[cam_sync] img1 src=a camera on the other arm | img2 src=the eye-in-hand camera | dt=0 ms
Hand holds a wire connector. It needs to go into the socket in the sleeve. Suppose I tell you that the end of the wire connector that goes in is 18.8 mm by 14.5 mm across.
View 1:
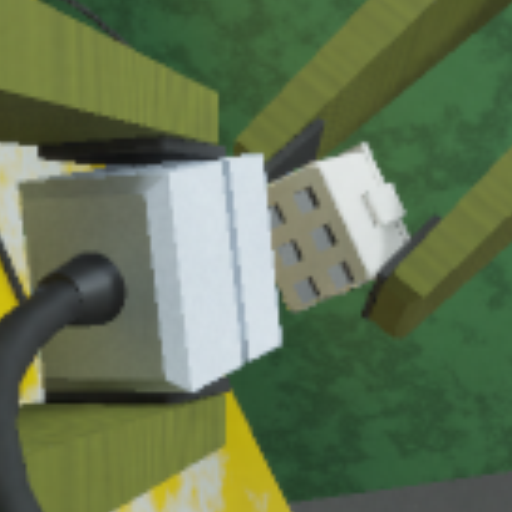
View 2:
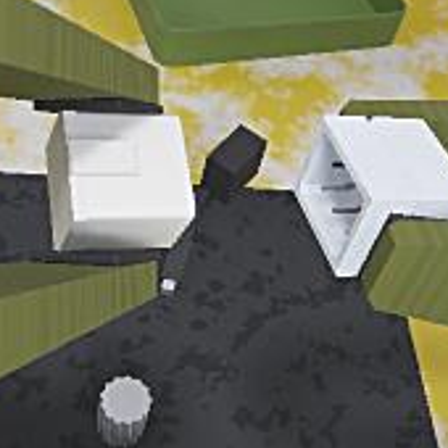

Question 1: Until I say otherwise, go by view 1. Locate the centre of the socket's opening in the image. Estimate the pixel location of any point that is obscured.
[204, 251]
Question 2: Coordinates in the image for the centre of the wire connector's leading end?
[303, 238]
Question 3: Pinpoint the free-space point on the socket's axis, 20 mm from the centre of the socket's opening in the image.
[274, 228]
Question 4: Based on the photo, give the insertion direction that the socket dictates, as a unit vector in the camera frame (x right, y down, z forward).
[-0.36, 0.15, -0.92]
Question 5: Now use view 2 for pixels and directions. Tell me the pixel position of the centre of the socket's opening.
[329, 194]
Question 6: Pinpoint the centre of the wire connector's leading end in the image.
[174, 182]
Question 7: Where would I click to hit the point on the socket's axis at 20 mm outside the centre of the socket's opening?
[227, 193]
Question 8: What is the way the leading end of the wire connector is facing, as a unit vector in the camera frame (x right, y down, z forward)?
[0.91, 0.02, 0.42]
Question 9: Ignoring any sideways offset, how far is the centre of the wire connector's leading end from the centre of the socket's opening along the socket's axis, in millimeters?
29.0 mm
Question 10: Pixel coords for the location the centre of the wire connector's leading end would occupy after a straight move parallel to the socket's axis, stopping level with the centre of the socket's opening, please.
[324, 183]
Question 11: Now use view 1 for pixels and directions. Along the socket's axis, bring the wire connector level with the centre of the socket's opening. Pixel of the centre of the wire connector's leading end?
[207, 274]
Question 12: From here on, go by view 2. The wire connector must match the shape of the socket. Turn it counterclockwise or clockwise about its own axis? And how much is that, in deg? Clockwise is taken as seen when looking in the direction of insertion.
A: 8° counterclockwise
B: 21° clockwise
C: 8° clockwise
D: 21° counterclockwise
D
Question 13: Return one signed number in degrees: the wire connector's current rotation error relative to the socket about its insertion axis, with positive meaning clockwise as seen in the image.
21
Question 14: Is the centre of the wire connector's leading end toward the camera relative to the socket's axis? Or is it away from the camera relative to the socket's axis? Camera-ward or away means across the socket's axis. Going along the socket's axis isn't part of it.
away
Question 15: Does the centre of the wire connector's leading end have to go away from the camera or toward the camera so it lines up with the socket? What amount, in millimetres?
toward, 2.0 mm
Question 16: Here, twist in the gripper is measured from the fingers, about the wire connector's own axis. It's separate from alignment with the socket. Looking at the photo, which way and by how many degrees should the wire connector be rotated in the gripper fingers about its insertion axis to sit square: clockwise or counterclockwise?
clockwise, 27°
